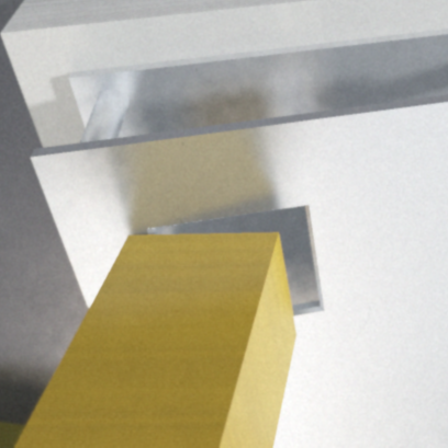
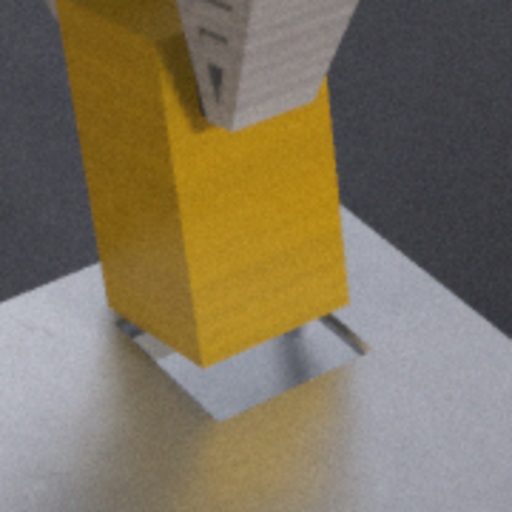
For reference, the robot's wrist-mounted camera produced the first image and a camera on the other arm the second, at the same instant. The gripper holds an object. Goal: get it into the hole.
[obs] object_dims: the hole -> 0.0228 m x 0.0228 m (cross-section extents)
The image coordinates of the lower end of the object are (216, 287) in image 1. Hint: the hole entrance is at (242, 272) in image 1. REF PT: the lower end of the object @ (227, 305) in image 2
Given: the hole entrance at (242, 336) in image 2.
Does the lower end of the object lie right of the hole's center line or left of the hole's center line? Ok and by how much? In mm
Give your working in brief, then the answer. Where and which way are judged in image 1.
Leading end at (216, 287), hole at (242, 272)
Gap along the axis ≈ 2.5 mm
Pushed straight in, it lands at (217, 275)
Its miss has a component of 24.1 px left
Scale that way ≈ 6.46 px/mm
Offset = 24.1 / 6.46 = 3.7 mm
Answer: Left, 3.7 mm
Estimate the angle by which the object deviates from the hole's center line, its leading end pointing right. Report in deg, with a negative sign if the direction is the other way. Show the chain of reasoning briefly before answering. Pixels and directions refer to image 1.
Leading end at (216, 287)
20 mm back along its center line: (175, 404)
If it were straight, that would be at (206, 402)
The difference has a component of 31.1 px left
At about 7.94 px/mm, that's 31.1 / 7.94 = 3.9 mm
Its back end leans asin(3.9 / 20) = 11° that way, so its leading end points right
Answer: 11
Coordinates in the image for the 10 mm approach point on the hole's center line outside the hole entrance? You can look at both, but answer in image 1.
(239, 322)
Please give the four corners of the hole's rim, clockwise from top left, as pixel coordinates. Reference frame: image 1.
(152, 231), (305, 208), (320, 309), (182, 333)
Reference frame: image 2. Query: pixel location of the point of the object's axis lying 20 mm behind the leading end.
(208, 164)
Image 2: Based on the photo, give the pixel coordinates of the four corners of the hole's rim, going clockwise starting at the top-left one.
(119, 323), (263, 261), (367, 349), (219, 417)
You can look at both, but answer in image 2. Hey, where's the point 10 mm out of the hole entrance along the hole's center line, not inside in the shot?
(242, 274)
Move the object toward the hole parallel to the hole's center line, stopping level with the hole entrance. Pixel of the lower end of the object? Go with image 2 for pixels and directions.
(227, 320)
